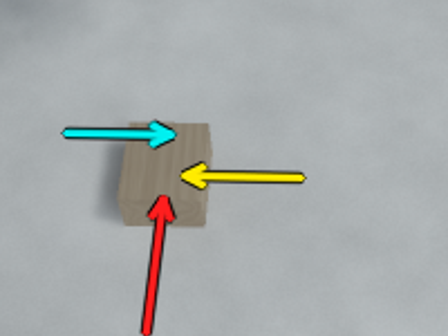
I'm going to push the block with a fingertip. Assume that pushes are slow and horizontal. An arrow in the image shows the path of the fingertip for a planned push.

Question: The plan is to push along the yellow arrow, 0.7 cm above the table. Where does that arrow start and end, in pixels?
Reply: From (301, 178) to (185, 175)

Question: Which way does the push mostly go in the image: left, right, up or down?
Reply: left

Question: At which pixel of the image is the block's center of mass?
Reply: (166, 174)

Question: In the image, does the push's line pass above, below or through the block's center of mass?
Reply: Through it

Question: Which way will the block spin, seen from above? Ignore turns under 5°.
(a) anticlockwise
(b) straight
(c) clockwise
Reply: b
